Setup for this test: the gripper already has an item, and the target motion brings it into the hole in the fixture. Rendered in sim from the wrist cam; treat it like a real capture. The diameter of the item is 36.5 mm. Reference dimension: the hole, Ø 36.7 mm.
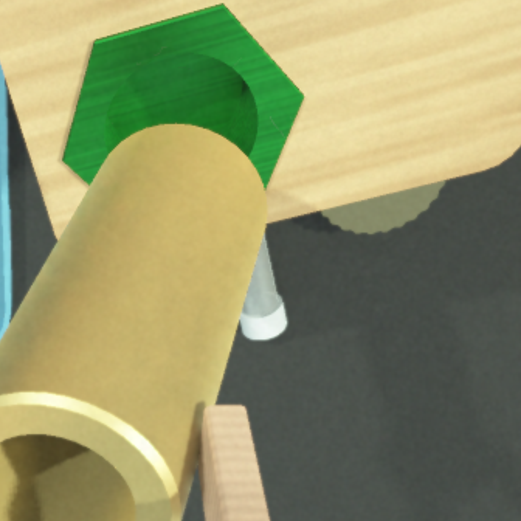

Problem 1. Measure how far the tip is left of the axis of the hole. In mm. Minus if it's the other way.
3.8

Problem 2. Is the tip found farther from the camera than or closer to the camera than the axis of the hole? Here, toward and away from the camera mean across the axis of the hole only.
Closer

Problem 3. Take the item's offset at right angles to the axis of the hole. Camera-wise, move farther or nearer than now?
Farther

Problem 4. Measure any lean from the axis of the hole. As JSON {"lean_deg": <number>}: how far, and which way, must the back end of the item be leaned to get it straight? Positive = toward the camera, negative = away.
{"lean_deg": -4}
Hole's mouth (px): (181, 130)
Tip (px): (178, 209)
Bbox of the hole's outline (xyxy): [105, 53, 258, 199]
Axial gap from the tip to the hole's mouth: 42.9 mm
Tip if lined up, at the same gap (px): (198, 217)
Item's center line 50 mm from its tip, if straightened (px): (203, 349)
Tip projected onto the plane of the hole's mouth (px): (163, 122)
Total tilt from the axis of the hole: 16 degrees
